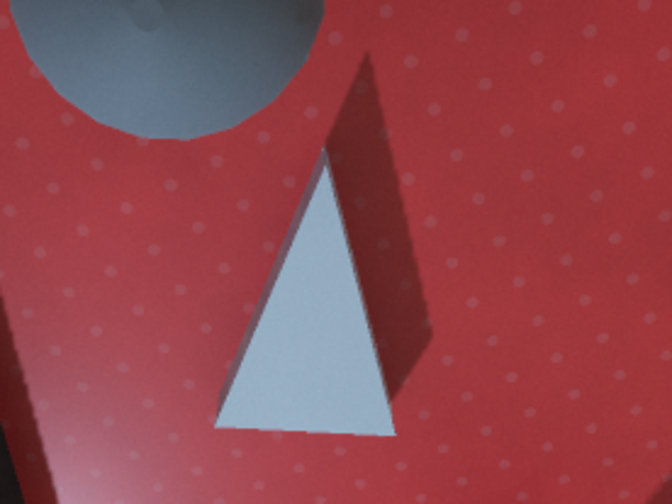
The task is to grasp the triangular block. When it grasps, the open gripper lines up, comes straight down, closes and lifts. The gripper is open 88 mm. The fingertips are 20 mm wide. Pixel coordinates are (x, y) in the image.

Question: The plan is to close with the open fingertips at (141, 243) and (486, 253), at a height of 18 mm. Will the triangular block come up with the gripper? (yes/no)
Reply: no
